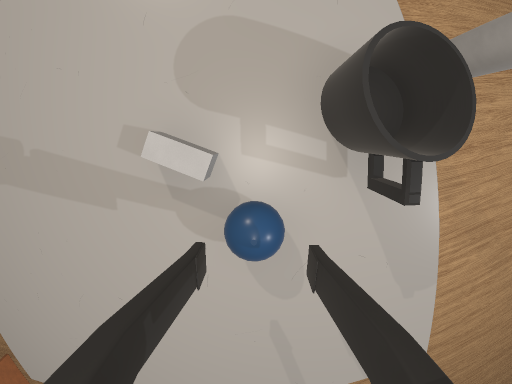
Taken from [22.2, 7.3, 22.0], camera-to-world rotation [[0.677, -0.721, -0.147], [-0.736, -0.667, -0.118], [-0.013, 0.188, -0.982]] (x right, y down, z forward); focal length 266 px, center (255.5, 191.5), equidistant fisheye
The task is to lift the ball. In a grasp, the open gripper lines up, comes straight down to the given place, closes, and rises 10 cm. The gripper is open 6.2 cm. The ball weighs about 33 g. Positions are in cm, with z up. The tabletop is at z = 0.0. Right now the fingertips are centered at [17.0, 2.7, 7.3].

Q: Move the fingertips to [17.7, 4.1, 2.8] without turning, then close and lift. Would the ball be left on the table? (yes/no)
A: no

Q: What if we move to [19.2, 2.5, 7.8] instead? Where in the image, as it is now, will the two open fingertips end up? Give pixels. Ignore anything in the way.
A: [231, 238] and [338, 239]

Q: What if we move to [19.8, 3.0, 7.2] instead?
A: [233, 221] and [337, 223]

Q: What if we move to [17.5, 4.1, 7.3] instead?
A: [194, 236] and [298, 239]

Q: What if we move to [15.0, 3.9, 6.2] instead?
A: [177, 257] and [270, 262]

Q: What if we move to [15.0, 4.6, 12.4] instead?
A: [131, 301] and [264, 313]

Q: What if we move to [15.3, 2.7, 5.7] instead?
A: [195, 262] and [286, 265]

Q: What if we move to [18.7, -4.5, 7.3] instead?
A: [307, 306] and [390, 300]

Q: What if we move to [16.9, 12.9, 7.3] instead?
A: [89, 148] and [178, 146]
